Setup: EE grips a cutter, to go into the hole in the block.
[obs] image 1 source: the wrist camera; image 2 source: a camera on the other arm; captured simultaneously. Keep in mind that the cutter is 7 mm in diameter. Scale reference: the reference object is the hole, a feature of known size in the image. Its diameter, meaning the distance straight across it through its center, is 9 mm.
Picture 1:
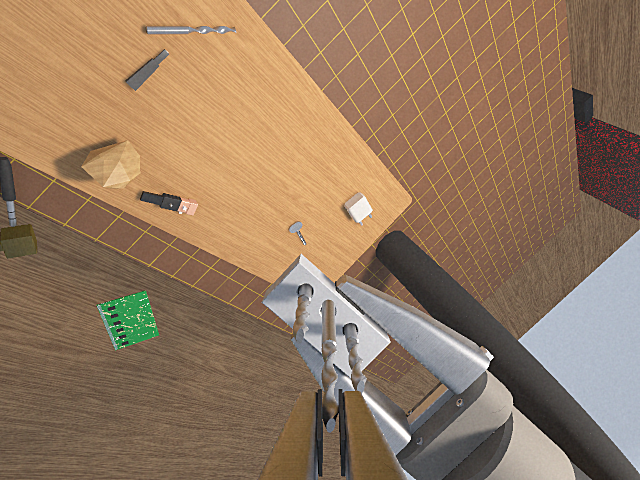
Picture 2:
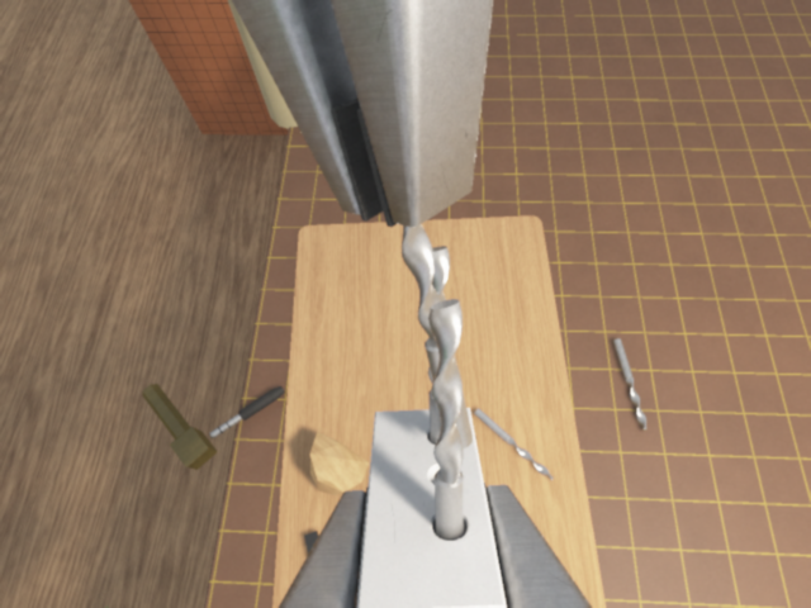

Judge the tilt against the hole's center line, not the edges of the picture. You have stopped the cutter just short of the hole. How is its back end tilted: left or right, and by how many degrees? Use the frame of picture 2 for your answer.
Left, 9°
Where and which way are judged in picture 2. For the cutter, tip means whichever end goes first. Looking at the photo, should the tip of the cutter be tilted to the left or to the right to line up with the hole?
To the left.
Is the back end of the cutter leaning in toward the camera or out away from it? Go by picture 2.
toward
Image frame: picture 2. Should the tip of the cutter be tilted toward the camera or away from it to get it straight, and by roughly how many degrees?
Toward the camera, 9°
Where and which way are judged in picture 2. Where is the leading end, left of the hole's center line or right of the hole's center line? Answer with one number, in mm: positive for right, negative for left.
+4.7
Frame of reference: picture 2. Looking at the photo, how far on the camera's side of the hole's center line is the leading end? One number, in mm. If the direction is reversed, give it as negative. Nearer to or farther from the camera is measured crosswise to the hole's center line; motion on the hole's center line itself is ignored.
-5.0
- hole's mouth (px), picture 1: (328, 311)
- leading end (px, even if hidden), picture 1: (328, 304)
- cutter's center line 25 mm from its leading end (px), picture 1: (328, 331)
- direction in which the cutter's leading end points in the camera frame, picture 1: [0.00, -0.38, 0.92]
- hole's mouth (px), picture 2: (444, 475)
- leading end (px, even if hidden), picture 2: (461, 441)
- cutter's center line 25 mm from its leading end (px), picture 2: (445, 376)
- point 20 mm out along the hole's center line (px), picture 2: (443, 417)
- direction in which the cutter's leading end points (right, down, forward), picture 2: [0.21, 0.82, 0.53]
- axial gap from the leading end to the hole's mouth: 8.0 mm
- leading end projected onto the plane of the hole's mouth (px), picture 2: (461, 462)
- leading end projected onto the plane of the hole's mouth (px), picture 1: (328, 299)
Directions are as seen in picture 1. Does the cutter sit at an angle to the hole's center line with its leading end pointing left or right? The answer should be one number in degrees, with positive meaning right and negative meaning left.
+1
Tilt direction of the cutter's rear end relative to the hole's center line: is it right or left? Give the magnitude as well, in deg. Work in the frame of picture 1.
left, 1°
